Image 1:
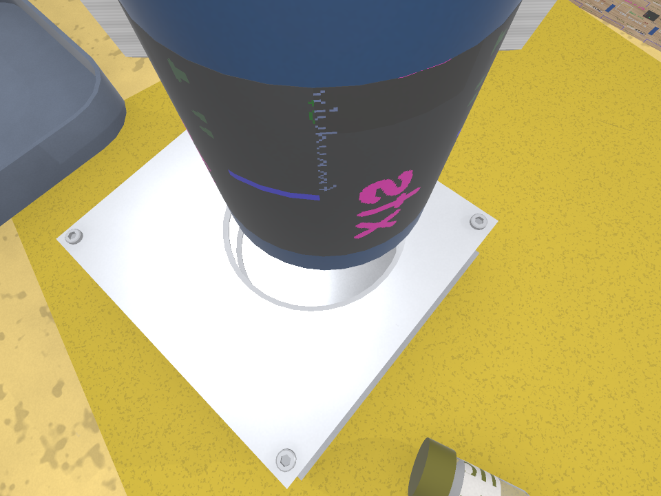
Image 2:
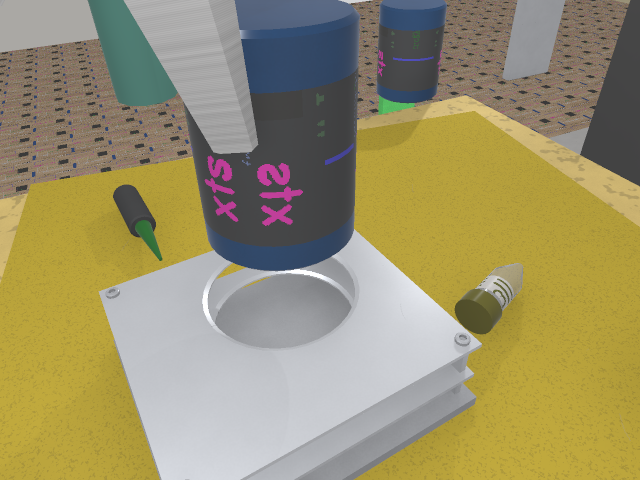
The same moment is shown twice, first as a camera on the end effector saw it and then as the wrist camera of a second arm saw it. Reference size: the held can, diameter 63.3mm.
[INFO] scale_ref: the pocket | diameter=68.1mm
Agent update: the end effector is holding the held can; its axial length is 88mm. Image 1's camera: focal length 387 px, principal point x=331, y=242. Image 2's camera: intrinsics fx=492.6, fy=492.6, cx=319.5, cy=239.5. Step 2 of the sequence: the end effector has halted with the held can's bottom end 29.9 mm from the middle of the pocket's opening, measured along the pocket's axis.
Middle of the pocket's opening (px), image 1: x=314, y=219
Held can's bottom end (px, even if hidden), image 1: x=327, y=177
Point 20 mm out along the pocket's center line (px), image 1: x=308, y=194
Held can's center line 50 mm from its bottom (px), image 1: x=323, y=41
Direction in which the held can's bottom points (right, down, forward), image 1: [0.00, 0.38, 0.92]
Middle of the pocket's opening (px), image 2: x=281, y=289
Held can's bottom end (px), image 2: x=281, y=228
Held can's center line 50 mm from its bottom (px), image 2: x=273, y=118
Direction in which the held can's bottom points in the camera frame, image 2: [0.02, 0.82, 0.57]
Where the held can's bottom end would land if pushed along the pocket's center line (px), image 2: x=286, y=279
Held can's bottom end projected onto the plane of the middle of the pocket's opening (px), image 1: x=331, y=218
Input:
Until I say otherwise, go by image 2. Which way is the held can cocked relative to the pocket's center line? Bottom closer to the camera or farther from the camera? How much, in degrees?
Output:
Closer, 3°
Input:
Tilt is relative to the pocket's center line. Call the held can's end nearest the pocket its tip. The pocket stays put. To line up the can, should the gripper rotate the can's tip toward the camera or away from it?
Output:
Rotate the tip 3° away from the camera.
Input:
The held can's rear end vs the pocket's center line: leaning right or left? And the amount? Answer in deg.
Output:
Right, 1°
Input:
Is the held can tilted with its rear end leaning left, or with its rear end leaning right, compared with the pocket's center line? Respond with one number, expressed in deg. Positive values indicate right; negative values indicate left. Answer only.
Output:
+1
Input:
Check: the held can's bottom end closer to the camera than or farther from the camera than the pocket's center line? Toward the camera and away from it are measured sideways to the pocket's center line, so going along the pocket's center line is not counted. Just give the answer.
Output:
Farther
